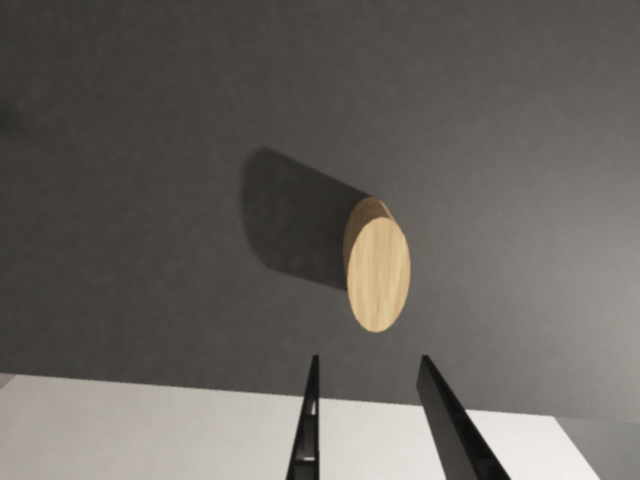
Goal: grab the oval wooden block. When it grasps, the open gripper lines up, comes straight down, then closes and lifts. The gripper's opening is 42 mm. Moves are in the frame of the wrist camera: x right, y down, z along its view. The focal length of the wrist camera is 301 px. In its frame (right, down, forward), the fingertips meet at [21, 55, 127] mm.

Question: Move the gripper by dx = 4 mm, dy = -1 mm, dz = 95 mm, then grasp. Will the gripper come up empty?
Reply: Yes

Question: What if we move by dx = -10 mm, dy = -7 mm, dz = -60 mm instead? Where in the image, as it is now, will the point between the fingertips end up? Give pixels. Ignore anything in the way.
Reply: [366, 458]

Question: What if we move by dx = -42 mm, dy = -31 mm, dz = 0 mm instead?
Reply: [269, 296]
